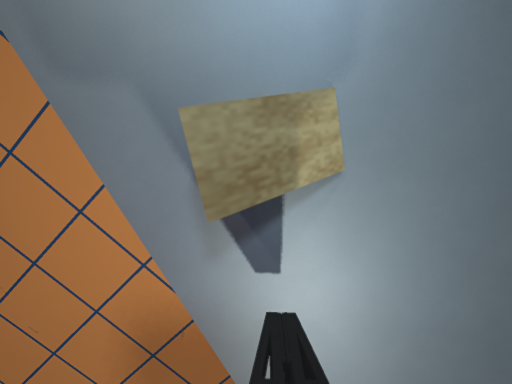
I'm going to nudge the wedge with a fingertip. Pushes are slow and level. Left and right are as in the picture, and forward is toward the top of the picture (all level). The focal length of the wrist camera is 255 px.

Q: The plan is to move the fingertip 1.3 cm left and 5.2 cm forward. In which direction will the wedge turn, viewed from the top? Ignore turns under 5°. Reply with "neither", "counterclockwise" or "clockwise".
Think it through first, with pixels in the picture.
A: The push goes from (280, 323) to (244, 192).
In the picture, it goes mostly up.
The center of mass is at (258, 148).
The push's line passes left of the center of mass.
Pushing up, left of the center of mass, turns it clockwise.
Answer: clockwise

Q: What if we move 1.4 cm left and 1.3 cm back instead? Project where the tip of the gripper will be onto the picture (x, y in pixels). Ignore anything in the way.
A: (243, 351)

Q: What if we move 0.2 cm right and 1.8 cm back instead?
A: (285, 361)
